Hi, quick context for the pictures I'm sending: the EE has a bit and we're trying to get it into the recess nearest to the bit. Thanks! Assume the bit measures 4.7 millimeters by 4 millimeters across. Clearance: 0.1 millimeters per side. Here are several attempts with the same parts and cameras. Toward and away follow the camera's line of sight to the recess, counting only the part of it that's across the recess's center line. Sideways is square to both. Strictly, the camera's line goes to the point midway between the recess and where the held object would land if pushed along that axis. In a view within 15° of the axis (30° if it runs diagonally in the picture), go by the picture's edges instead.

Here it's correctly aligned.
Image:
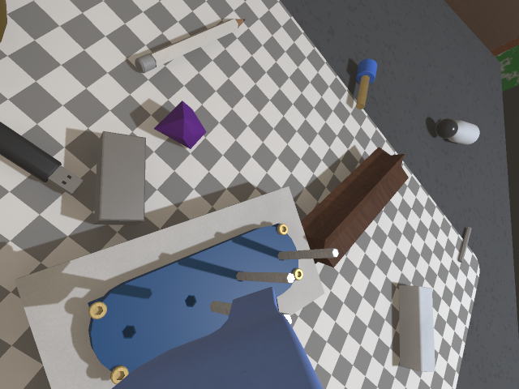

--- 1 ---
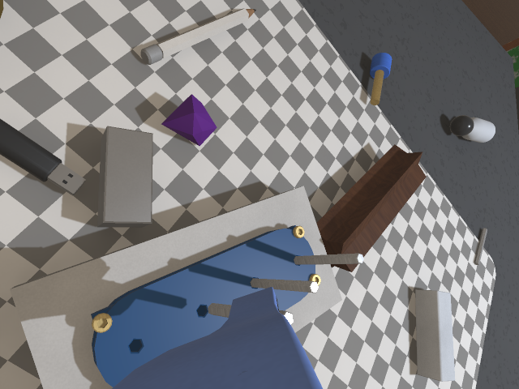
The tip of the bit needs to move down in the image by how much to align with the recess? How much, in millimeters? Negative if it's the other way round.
2
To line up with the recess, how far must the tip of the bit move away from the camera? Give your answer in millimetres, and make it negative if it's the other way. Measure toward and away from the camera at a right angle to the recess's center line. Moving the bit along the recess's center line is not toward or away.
1
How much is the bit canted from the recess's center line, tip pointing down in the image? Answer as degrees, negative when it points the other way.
2.4
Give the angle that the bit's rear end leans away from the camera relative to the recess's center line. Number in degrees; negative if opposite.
1.3
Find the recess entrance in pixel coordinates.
x=202, y=310
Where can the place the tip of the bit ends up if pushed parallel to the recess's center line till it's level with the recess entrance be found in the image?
x=201, y=306
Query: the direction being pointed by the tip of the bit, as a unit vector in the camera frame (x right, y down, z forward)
[-0.57, 0.21, 0.79]

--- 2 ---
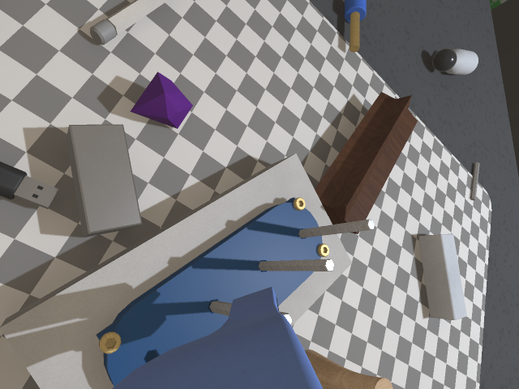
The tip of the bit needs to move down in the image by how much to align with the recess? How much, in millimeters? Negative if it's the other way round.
0
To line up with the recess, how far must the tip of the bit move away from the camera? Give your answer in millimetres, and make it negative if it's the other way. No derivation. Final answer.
0
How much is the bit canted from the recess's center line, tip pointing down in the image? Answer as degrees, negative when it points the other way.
0.1
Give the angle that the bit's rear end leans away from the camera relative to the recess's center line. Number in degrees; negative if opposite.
-0.1
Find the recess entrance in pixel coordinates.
x=214, y=306
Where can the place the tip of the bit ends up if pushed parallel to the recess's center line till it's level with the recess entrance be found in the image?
x=214, y=306
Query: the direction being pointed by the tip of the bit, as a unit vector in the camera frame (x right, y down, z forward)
[-0.54, 0.19, 0.82]

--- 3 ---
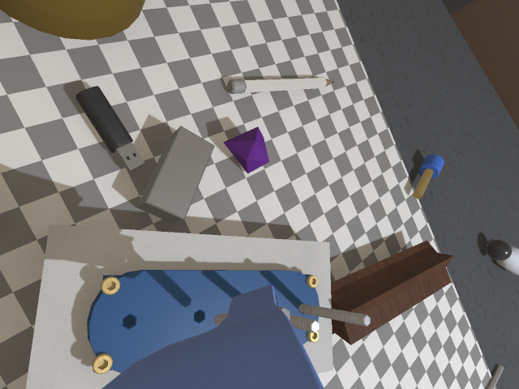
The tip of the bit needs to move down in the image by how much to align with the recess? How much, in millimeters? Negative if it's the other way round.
1
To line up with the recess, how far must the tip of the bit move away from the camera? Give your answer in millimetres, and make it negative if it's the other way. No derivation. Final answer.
-2
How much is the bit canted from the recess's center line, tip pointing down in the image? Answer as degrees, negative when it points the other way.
8.4
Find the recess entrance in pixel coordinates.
x=199, y=316
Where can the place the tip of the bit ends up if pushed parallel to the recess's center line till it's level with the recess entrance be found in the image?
x=205, y=315
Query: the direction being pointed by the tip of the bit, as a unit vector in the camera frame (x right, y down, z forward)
[-0.50, 0.33, 0.80]

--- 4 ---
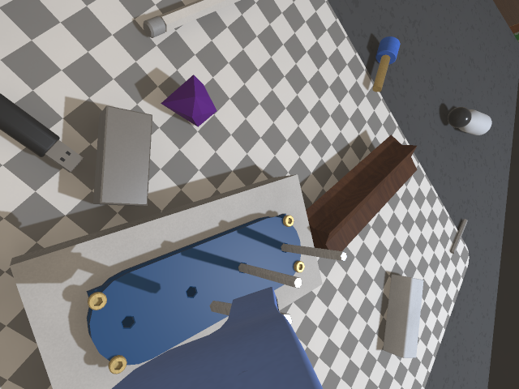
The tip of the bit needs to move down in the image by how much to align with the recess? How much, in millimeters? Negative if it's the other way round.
-1
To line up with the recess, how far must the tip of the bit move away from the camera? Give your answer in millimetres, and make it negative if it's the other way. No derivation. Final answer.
-1
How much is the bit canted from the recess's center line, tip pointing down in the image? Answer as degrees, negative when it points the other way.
6.4
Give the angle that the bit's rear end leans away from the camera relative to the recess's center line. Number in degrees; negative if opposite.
-5.8
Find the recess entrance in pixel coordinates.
x=191, y=292
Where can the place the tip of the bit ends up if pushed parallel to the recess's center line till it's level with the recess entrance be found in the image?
x=192, y=294
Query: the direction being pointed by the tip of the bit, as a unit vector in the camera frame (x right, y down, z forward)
[-0.55, 0.18, 0.82]

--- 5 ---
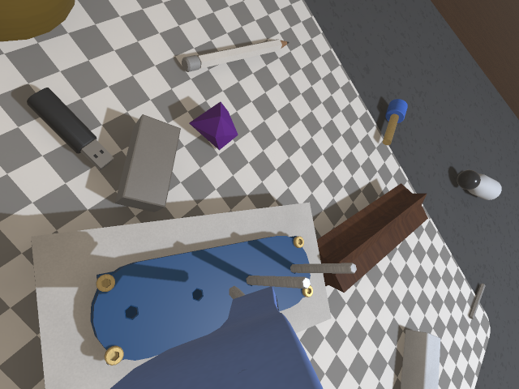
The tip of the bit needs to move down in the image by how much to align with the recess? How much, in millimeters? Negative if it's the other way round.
3
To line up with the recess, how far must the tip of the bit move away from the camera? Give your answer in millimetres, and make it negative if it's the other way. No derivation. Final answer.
-7
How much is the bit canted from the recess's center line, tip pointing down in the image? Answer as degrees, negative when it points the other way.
-12.1
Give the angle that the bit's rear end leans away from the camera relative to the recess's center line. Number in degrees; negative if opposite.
-15.0
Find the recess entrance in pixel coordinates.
x=197, y=294
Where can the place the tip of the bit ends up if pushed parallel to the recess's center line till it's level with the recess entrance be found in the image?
x=213, y=289
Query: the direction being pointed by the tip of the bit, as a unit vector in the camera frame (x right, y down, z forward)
[-0.29, 0.04, 0.96]

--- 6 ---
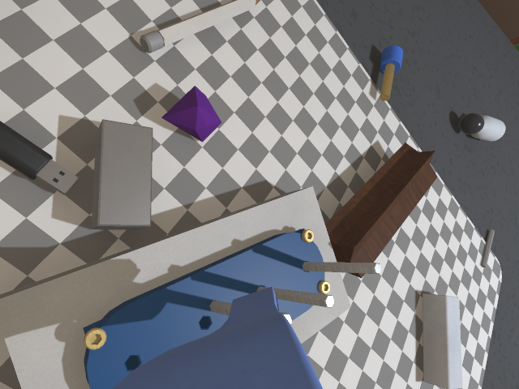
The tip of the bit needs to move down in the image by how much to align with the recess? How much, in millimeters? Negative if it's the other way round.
7
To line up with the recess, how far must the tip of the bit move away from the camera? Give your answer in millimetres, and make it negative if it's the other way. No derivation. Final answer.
-1
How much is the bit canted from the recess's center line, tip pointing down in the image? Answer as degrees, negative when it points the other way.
1.2
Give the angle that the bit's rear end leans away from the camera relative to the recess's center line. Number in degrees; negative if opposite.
-0.9
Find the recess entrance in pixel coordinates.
x=205, y=322
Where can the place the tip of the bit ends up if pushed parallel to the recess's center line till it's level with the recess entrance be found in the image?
x=214, y=306
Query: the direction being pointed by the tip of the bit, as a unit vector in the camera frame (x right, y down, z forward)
[-0.55, 0.18, 0.82]

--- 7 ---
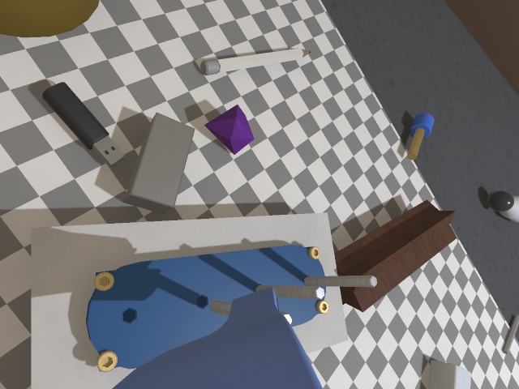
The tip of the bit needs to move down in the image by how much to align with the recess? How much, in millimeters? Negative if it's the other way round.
-1
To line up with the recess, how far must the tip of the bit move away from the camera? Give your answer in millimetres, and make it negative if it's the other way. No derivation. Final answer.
-3
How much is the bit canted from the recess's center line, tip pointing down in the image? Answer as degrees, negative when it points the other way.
-1.4
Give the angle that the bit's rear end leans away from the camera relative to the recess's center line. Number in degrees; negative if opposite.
2.5
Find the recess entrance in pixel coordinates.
x=202, y=301
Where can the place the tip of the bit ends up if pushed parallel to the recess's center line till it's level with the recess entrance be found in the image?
x=207, y=305
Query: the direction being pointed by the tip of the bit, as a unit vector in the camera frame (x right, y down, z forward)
[-0.55, 0.18, 0.82]
